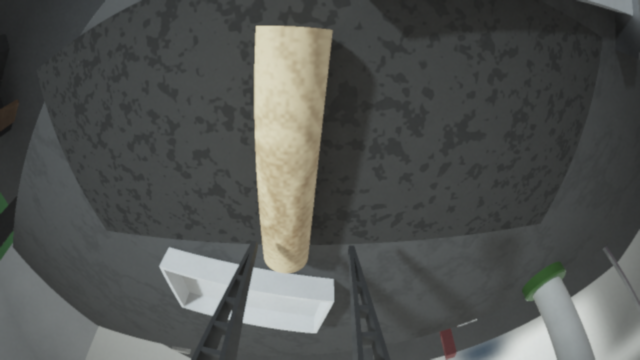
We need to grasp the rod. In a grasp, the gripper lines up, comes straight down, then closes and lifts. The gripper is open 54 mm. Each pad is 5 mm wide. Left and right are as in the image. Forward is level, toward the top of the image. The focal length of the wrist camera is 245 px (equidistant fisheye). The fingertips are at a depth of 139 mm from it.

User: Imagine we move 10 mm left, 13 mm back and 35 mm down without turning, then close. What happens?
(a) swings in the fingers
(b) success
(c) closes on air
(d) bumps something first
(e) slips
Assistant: b

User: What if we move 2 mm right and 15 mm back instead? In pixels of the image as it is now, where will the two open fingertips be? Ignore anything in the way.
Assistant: [265, 259] and [350, 262]

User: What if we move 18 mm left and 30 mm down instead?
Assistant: [242, 209] and [319, 213]

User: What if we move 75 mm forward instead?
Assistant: [231, 123] and [361, 125]

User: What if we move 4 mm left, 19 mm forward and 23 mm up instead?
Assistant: [233, 253] and [346, 259]

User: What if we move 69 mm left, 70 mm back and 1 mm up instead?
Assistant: [197, 289] and [256, 298]
